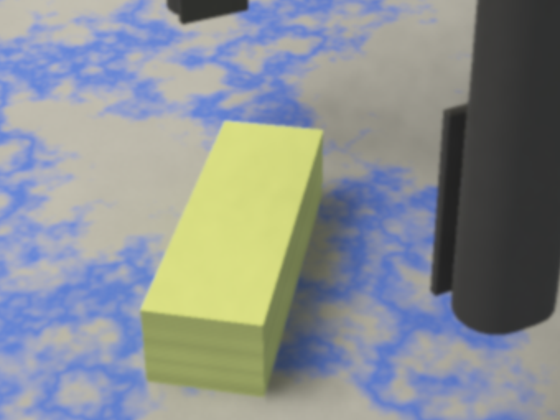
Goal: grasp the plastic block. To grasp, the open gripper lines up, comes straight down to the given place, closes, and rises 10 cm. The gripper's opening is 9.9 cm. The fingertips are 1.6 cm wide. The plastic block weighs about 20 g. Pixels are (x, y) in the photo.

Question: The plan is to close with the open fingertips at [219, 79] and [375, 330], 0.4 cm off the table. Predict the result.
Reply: It slips out as the fingers close.
